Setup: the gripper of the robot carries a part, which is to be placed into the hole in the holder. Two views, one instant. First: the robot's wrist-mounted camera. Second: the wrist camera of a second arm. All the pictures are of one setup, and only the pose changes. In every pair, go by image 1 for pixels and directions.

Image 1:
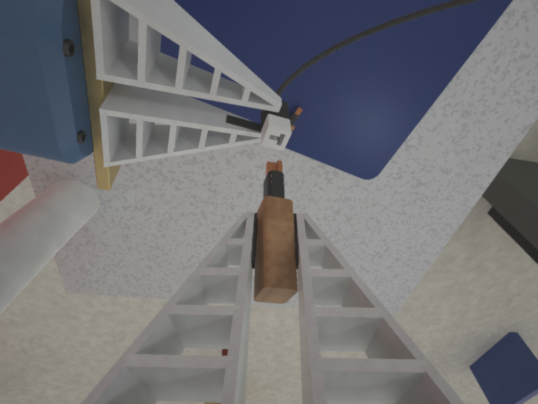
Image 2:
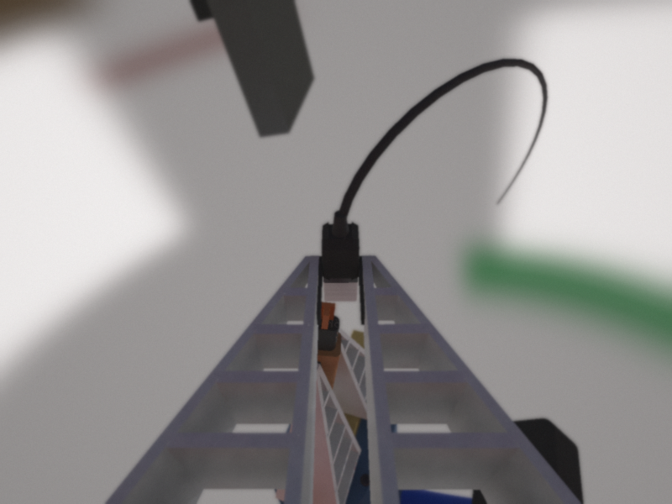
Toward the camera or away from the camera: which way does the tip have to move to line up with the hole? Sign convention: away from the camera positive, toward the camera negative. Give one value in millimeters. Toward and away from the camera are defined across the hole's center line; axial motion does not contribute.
-4.1

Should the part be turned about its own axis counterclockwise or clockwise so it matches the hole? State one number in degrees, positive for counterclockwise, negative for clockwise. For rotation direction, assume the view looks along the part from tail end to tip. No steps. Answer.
-2.9
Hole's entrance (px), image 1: (276, 139)
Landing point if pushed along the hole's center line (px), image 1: (272, 147)
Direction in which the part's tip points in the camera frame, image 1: [0.00, -0.82, 0.57]
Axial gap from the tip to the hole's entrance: 10.4 mm

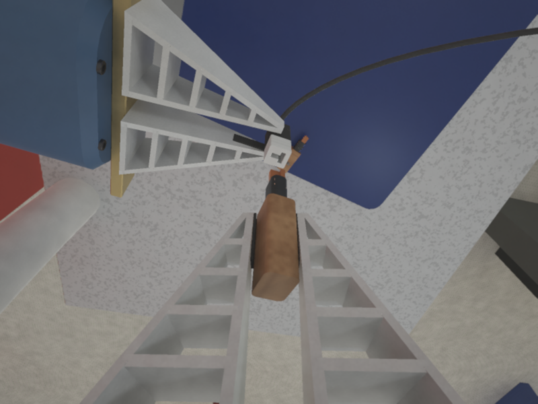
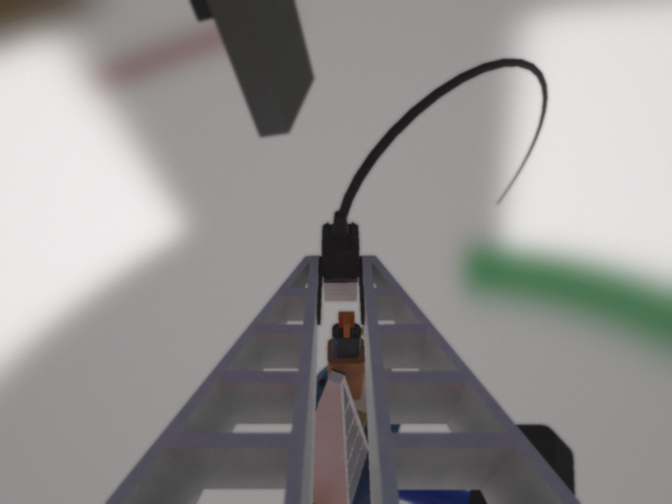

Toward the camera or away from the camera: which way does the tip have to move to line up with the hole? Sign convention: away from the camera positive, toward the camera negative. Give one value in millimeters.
+2.3

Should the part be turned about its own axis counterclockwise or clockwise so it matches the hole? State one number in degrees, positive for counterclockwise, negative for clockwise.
+0.5
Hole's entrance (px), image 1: (277, 157)
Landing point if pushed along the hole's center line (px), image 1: (276, 152)
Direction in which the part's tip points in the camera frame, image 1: [0.02, -0.69, 0.72]
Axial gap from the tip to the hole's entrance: 14.1 mm
